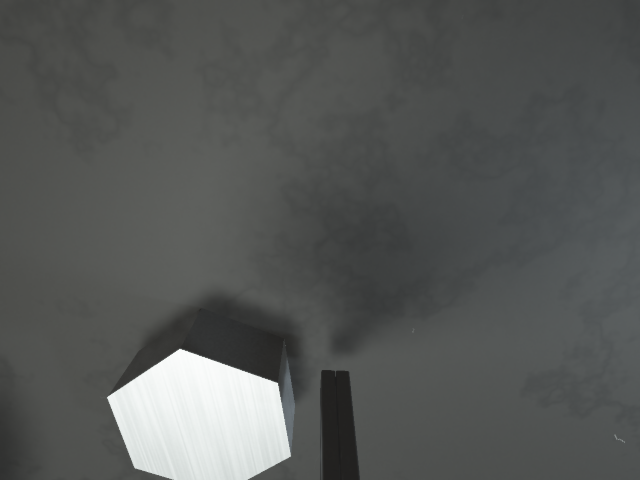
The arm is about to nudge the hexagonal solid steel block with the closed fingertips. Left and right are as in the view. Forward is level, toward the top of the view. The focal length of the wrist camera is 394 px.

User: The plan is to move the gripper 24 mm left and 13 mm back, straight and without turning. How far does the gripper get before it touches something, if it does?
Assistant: About 14 mm

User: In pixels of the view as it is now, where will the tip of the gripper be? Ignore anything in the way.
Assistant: [271, 407]

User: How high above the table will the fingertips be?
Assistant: 15 mm

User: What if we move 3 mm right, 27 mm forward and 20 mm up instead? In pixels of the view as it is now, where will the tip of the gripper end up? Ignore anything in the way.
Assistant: [347, 353]
